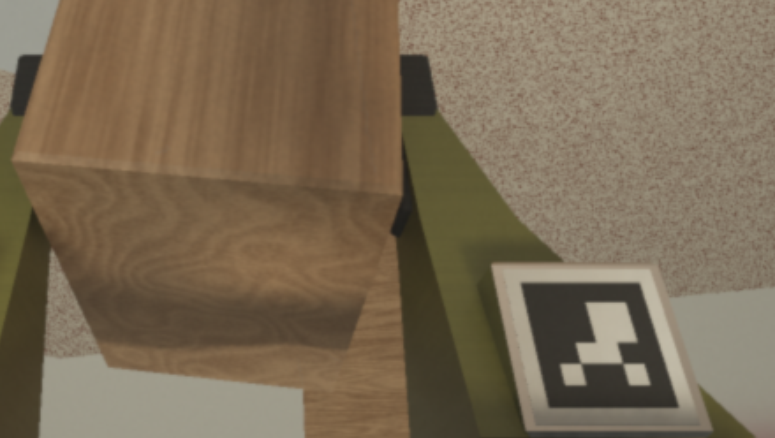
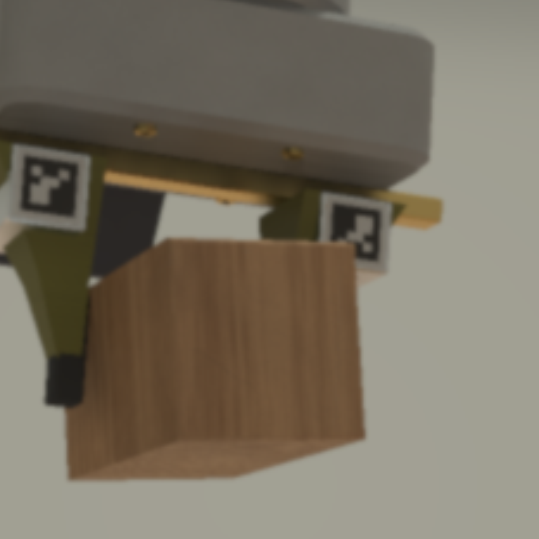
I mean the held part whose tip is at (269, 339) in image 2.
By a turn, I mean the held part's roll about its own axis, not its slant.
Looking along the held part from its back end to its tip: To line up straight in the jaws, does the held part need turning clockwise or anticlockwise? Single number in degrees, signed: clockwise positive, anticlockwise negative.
-7
